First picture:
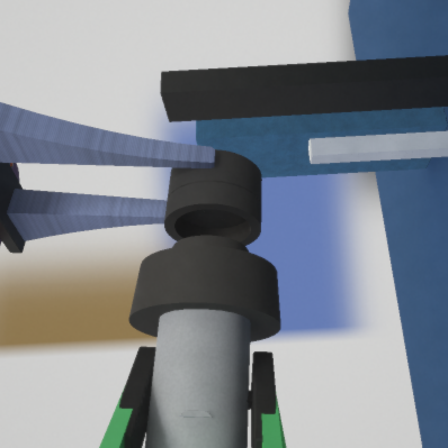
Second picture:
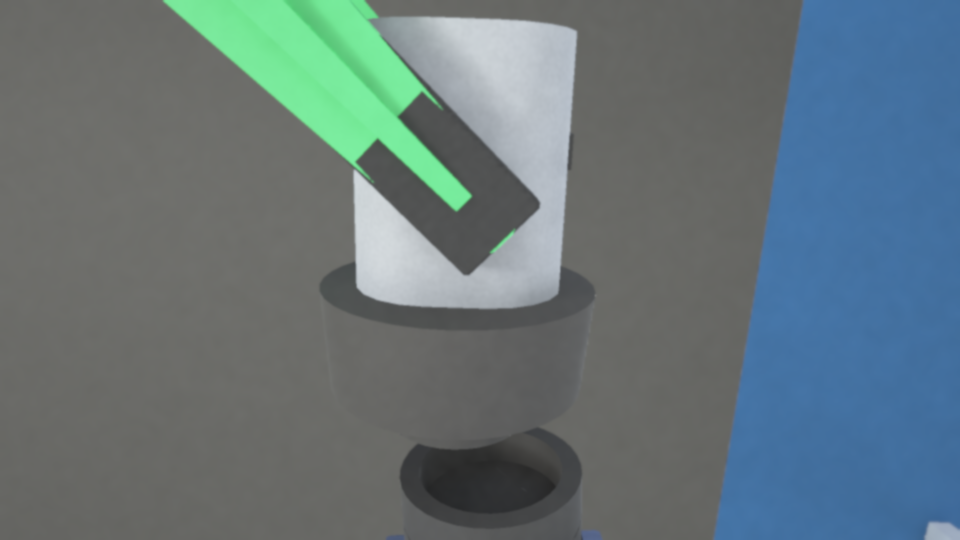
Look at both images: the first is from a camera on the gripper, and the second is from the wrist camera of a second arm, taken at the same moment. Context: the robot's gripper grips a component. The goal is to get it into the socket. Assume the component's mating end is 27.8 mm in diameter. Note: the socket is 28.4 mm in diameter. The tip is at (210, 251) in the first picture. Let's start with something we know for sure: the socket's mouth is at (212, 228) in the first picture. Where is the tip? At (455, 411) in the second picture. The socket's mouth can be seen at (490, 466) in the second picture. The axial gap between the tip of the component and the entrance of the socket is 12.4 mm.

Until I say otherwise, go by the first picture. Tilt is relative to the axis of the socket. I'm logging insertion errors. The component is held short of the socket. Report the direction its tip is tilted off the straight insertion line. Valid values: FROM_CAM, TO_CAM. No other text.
TO_CAM
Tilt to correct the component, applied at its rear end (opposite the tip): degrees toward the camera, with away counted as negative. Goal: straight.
3.8°
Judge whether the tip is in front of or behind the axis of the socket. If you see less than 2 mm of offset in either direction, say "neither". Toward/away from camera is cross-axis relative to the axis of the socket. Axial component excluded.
in front
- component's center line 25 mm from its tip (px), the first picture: (205, 322)
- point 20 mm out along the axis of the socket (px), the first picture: (209, 278)
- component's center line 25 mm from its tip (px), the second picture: (458, 288)
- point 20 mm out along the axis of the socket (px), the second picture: (487, 374)
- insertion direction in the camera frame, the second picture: [0.03, 0.96, 0.26]
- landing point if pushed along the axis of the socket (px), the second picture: (458, 466)
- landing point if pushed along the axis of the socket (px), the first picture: (212, 220)
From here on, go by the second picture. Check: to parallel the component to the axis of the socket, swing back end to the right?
no
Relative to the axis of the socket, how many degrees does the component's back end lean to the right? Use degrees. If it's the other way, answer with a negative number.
3.8
